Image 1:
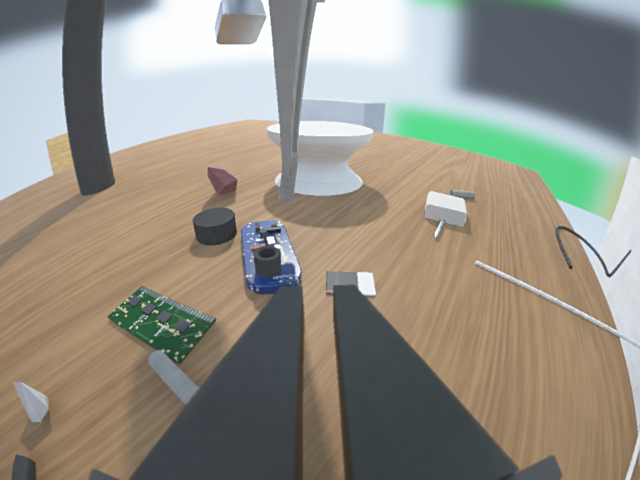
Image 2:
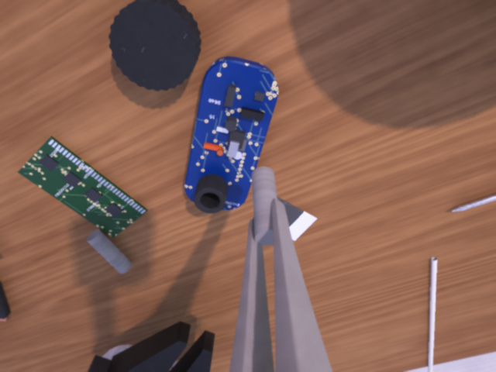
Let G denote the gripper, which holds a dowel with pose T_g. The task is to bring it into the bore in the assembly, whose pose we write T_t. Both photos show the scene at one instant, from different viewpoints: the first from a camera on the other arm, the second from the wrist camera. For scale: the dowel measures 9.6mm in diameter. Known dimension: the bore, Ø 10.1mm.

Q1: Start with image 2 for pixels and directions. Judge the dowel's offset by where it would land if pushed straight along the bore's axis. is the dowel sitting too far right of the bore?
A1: yes
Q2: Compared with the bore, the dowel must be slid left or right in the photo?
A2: Left
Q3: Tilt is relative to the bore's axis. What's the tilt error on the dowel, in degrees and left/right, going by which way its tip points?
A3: 4° left
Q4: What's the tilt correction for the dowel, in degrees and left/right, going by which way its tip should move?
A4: 4° right
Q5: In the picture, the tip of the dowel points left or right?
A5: left
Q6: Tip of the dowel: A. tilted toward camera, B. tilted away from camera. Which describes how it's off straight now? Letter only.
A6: A
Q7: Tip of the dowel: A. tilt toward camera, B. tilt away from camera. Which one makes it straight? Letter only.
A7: B
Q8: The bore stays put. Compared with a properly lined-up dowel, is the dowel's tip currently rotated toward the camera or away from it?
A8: The tip is rotated 11° toward the camera.
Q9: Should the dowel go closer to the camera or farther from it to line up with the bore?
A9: Farther
